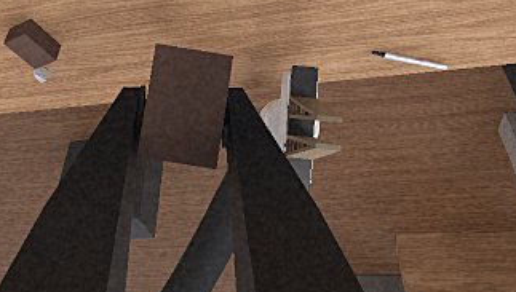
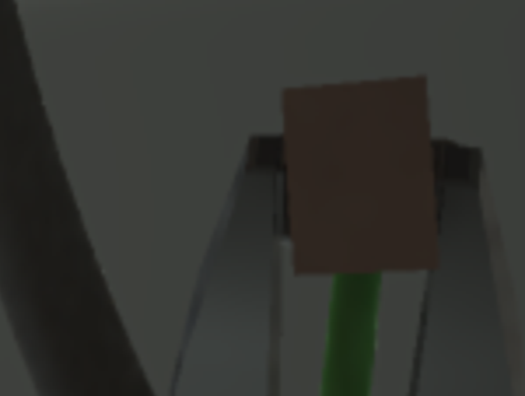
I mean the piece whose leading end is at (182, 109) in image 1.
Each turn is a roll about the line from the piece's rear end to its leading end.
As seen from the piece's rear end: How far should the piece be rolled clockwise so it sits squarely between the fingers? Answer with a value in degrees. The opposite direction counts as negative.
-9
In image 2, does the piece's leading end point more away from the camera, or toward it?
Toward
